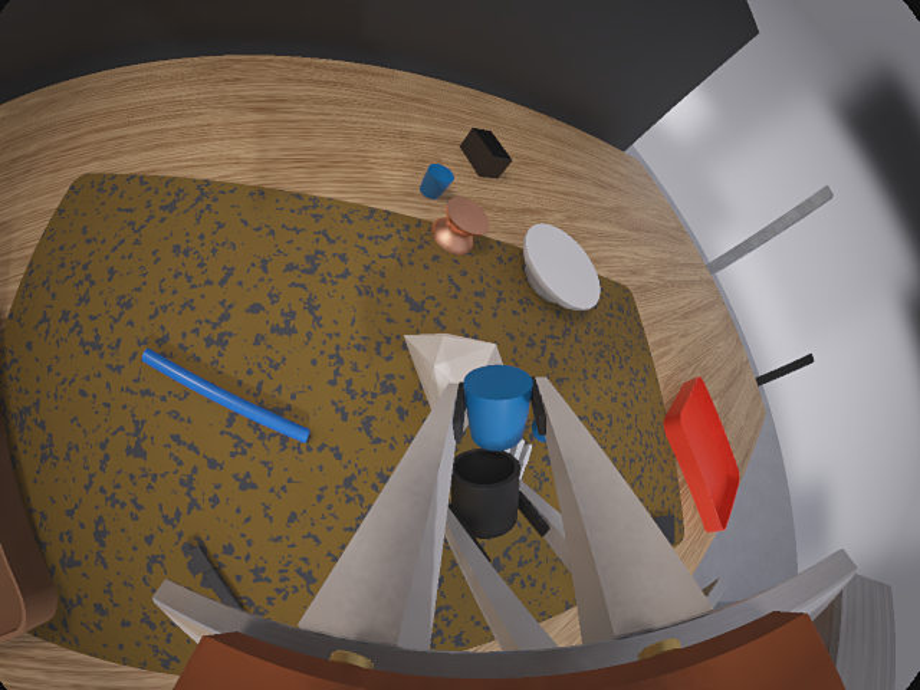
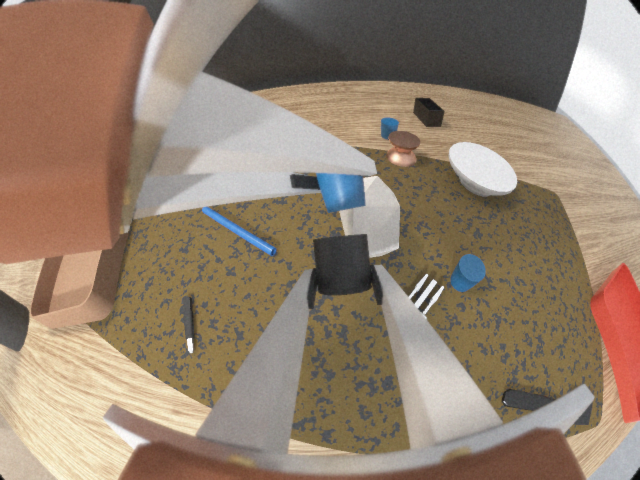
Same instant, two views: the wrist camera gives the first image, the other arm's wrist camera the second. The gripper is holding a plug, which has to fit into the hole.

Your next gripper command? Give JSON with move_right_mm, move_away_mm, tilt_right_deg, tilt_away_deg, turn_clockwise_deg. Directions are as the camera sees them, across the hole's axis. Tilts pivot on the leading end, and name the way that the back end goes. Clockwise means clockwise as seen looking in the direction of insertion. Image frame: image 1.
{"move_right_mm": -4.5, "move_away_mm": -2.2, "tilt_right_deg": -1, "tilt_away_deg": 9, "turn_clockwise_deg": 0}
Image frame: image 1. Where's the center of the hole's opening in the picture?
[484, 466]
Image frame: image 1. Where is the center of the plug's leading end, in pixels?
[496, 433]
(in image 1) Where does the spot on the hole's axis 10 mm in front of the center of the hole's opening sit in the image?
[484, 444]
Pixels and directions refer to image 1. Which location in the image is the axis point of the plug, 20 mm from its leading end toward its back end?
[497, 387]
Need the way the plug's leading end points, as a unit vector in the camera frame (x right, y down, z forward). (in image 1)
[0.04, 0.91, 0.42]
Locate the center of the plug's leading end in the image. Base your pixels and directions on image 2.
[346, 209]
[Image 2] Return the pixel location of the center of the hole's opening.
[340, 236]
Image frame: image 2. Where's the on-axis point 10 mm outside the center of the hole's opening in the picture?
[337, 217]
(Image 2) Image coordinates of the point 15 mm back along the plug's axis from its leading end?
[340, 180]
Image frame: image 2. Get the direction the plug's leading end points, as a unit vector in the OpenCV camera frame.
[0.20, 0.97, 0.11]
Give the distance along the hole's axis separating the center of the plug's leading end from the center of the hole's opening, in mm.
13 mm
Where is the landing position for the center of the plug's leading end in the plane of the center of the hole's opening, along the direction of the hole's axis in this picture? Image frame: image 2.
[349, 235]
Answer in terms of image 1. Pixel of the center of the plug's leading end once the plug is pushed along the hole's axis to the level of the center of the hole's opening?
[496, 463]
